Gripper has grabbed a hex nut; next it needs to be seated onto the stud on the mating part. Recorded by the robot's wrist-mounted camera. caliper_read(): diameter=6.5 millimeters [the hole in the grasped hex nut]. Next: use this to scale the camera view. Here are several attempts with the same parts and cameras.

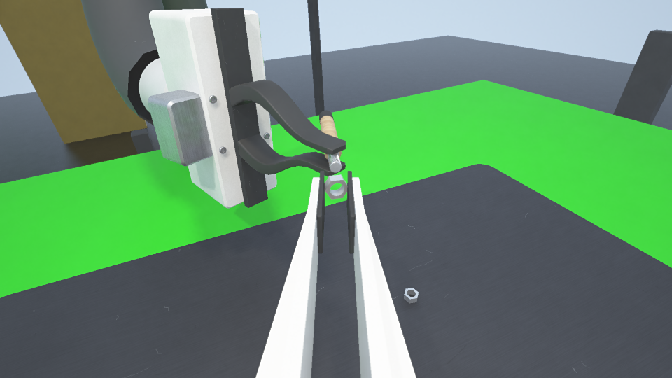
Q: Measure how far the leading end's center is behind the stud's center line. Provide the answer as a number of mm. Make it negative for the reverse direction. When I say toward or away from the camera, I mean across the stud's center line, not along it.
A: 2.9
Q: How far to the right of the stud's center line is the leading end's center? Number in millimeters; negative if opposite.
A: -1.8
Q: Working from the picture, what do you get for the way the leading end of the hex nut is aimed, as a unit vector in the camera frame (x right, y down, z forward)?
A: [-0.19, -0.50, 0.84]

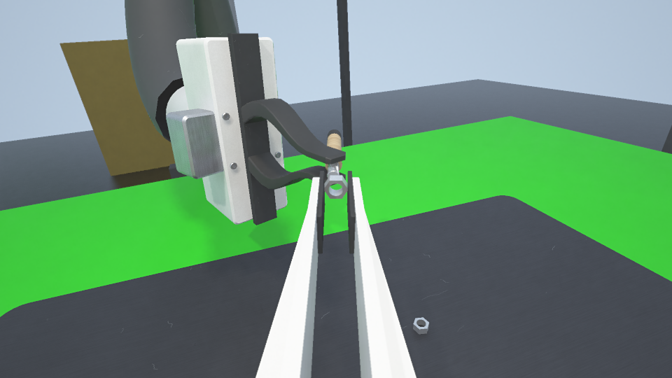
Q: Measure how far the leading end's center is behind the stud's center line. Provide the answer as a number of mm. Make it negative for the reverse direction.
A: 0.5
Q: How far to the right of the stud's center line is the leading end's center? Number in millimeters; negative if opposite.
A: 1.5
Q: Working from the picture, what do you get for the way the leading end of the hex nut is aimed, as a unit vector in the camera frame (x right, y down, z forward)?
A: [0.03, -0.53, 0.85]
